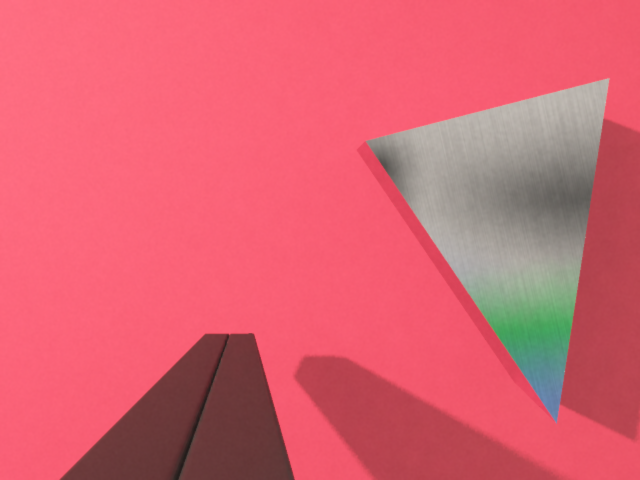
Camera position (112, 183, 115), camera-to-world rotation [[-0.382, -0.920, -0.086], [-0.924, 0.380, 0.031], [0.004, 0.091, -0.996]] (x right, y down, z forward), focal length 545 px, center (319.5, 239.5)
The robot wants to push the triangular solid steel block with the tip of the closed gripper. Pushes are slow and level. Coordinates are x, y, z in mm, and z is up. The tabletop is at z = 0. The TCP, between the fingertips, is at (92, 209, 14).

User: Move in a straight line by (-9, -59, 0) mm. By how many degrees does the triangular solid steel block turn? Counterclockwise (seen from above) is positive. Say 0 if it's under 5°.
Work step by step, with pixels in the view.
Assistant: The push goes from (230, 343) to (543, 268).
In the view, it goes mostly right.
The center of mass is at (491, 215). Projected to the push's height, it's at (497, 216).
The push's line passes below the center of mass.
Pushing right, below the center of mass, turns it counterclockwise.
Answer: 39

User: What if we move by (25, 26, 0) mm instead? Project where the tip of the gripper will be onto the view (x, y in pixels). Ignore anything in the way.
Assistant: (47, 272)

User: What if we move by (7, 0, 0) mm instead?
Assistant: (216, 310)

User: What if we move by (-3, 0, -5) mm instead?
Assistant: (240, 349)

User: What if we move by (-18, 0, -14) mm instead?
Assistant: (273, 400)

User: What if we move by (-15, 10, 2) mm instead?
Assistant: (210, 440)
